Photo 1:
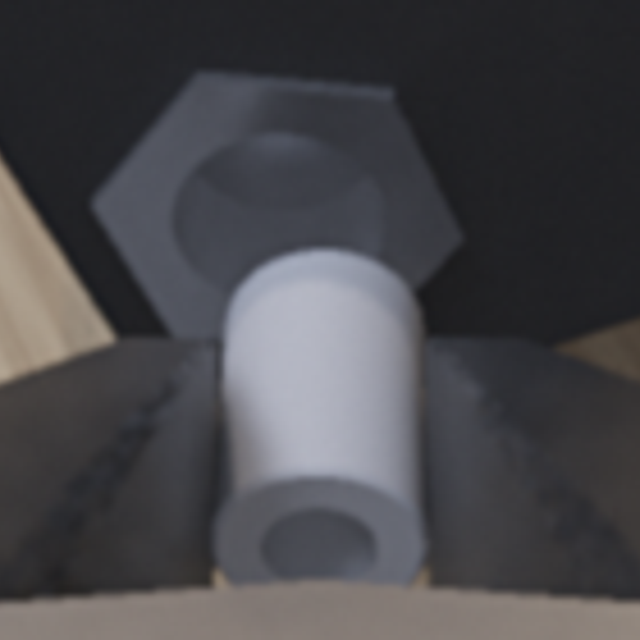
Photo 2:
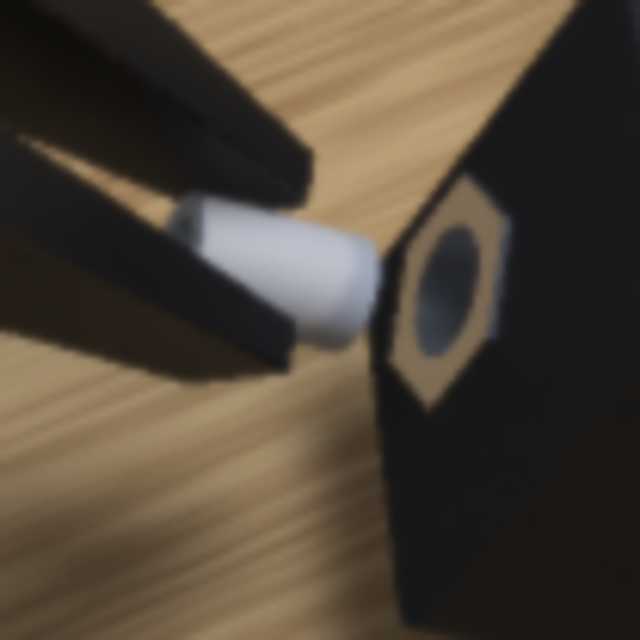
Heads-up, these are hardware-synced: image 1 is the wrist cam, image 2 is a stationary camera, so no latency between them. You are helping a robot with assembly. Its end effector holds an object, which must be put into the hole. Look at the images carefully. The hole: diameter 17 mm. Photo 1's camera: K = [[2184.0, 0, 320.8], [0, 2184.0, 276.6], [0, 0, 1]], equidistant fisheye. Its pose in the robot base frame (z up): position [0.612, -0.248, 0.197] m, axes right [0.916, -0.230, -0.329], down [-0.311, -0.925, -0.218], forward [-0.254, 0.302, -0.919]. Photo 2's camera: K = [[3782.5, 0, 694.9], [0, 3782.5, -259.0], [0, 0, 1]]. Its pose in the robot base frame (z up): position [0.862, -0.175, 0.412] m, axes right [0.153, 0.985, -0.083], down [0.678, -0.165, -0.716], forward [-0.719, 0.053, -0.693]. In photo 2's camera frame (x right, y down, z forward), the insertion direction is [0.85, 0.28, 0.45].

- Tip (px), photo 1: [324, 329]
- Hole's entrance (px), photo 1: [278, 223]
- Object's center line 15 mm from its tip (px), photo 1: [321, 466]
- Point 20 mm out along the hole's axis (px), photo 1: [273, 392]
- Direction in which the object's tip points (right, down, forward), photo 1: [0.02, -0.61, 0.79]
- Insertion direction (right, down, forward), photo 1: [0.00, -0.63, 0.78]
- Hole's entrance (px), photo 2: [446, 290]
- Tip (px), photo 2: [349, 295]
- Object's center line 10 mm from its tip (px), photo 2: [276, 276]
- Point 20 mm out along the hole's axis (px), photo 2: [301, 254]
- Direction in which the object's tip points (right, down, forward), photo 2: [0.84, 0.30, 0.46]
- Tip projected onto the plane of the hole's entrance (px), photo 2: [443, 318]
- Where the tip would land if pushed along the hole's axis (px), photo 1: [324, 222]
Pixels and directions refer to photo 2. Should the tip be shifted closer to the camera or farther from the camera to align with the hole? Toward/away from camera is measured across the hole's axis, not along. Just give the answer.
Farther
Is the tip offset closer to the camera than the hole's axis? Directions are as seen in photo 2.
Yes
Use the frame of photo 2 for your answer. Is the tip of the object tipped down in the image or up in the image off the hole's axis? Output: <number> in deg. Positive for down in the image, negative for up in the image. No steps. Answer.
1.0
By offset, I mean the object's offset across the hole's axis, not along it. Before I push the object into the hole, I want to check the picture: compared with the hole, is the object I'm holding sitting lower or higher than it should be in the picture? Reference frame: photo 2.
lower
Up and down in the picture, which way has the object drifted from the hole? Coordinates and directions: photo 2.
Down
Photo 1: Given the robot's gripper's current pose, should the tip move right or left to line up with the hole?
Left
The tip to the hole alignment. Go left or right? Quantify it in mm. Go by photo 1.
4 mm left
